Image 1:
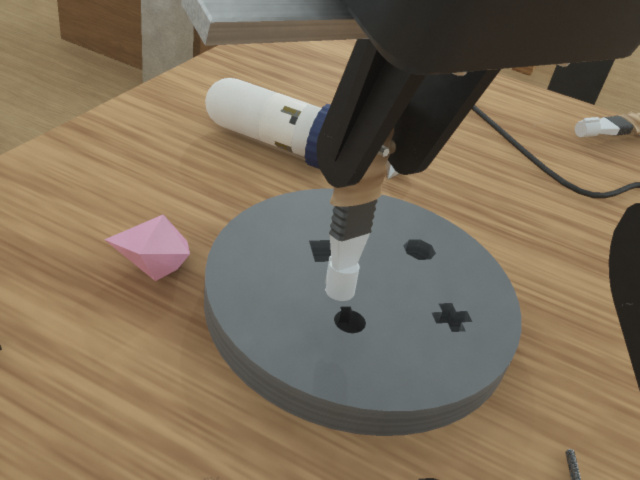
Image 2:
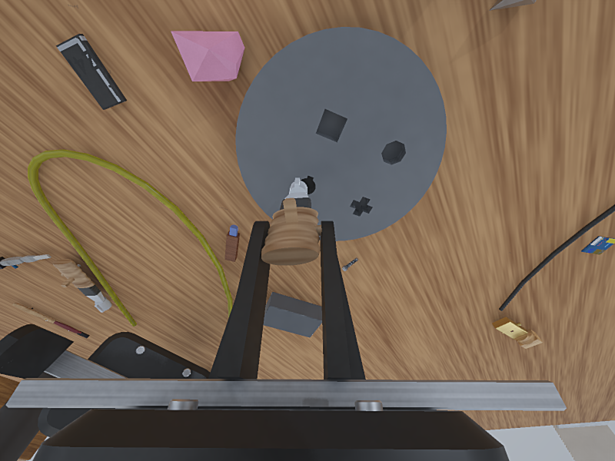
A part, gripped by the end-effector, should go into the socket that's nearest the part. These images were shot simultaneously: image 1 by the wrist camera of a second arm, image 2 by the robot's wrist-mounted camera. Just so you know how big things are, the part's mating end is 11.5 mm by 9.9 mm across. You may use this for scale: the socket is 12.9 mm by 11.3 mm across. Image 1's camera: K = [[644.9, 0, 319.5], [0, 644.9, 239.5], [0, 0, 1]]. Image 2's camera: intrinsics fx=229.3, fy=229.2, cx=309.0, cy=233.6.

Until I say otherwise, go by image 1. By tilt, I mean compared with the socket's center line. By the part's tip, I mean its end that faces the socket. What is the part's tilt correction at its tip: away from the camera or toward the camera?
The tip needs 7° away from the camera.

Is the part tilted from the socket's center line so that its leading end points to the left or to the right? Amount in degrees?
3° right

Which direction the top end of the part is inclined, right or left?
It is inclined to the left.

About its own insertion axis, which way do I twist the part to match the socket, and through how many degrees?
Clockwise, through 25 degrees.

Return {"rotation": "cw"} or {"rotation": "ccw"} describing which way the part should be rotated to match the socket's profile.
{"rotation": "cw"}
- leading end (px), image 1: [339, 292]
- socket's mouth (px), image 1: [349, 321]
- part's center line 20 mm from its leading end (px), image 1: [348, 242]
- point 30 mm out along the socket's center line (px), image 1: [366, 256]
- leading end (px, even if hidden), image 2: [298, 188]
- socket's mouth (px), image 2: [306, 186]
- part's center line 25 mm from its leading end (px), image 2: [296, 205]
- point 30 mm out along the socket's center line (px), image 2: [303, 211]
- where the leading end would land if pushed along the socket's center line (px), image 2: [300, 180]
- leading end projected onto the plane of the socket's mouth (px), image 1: [334, 316]

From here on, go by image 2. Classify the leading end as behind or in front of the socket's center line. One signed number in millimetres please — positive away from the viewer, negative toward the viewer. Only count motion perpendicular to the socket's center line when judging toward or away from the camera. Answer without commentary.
-3.4

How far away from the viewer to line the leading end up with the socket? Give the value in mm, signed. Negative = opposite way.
+3.4
